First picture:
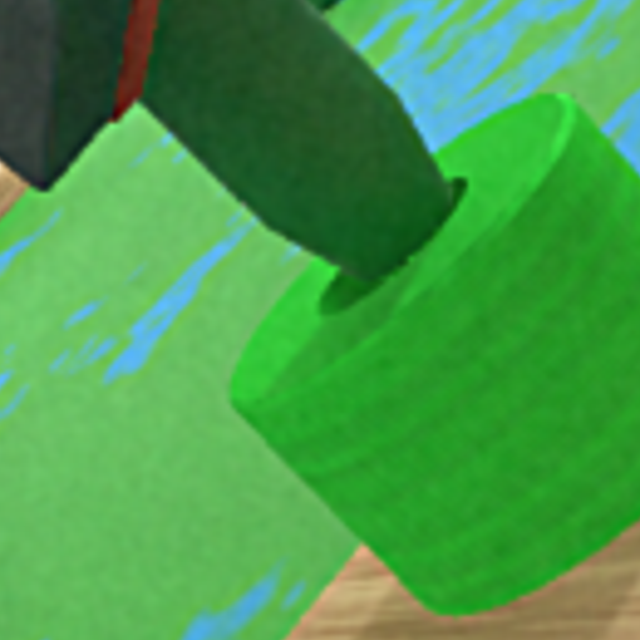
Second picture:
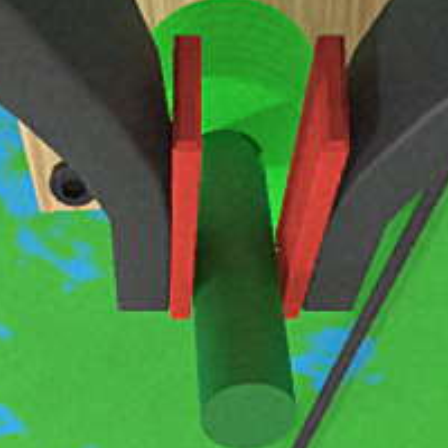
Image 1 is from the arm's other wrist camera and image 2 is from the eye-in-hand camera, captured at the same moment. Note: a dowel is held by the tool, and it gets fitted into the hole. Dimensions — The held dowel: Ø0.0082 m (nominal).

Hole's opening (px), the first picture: (390,247)
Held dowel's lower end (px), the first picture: (404,234)
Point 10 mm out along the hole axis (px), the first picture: (244,89)
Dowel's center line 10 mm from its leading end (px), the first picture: (252,82)
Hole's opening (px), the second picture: (223,165)
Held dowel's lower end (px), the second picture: (223,153)
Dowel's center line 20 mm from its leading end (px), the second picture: (235,281)
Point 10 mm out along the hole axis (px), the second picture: (222,230)
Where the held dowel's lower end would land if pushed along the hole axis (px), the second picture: (223,151)
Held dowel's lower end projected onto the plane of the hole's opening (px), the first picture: (409,240)
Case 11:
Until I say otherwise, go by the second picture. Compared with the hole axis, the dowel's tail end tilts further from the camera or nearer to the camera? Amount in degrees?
4° nearer
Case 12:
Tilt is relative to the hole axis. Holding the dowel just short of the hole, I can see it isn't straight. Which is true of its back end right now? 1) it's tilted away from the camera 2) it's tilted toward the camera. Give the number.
2
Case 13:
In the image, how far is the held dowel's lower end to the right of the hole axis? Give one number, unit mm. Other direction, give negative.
0
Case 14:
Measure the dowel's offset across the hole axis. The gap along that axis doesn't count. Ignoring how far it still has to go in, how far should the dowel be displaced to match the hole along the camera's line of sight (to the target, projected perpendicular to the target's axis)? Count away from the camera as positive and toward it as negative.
+2 mm
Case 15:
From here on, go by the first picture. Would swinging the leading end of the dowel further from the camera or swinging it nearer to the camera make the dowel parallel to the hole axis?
Nearer
